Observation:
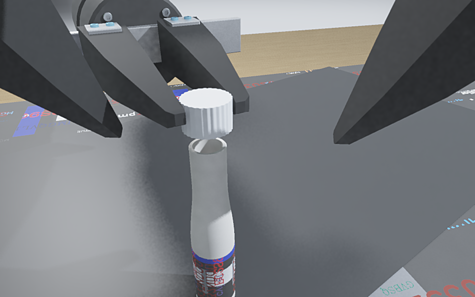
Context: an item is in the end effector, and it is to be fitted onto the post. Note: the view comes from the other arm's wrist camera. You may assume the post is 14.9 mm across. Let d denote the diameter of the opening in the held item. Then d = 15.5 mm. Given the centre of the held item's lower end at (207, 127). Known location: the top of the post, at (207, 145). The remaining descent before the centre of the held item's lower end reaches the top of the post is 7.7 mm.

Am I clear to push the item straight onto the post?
Yes. It's lined up and straight, so guide it straight on.
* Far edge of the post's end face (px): (207, 136)
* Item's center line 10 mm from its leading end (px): (205, 103)
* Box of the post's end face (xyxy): [188, 136, 226, 155]
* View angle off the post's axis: 60°
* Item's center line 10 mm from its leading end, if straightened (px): (206, 103)
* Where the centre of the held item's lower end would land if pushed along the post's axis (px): (208, 145)
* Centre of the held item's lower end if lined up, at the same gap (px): (206, 127)
